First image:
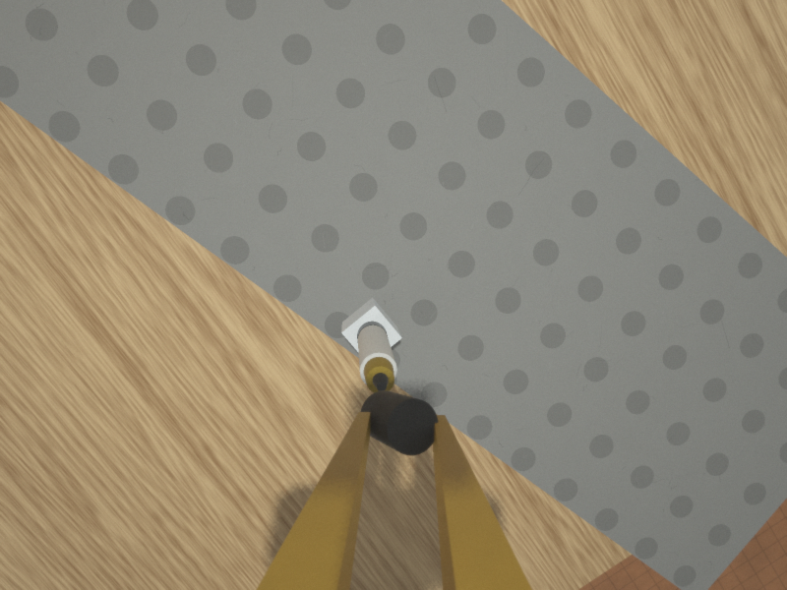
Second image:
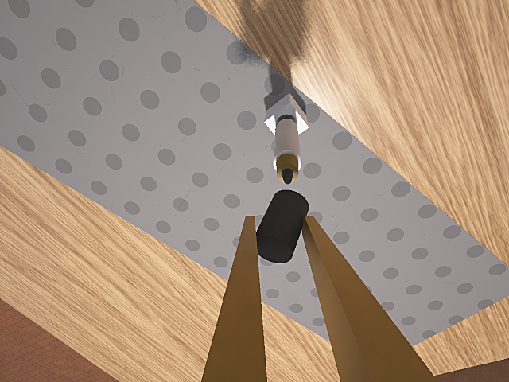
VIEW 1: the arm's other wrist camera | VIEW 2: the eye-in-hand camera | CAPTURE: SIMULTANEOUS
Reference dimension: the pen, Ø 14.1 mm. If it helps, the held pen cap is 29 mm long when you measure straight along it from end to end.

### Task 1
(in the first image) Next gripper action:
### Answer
Tilt the held pen cap's tail end 18.3 degrees left and 10.1 degrees farther from the camera, pivoting on its leading end. Move the held pen cap 0.0014 m right and 0.0018 m closer to the camera. Then push it straight on.
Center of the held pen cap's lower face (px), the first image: (383, 414)
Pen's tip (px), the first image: (381, 386)
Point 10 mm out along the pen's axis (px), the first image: (383, 394)
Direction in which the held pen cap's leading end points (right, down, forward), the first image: [-0.36, 0.08, 0.93]
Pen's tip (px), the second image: (287, 180)
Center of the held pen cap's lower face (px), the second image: (290, 203)
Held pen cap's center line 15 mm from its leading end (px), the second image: (281, 226)
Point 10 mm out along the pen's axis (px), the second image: (287, 189)
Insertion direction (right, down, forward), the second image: [0.08, -0.50, 0.86]
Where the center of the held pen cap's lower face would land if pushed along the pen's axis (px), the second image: (289, 177)
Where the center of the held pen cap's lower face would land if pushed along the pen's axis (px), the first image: (379, 391)
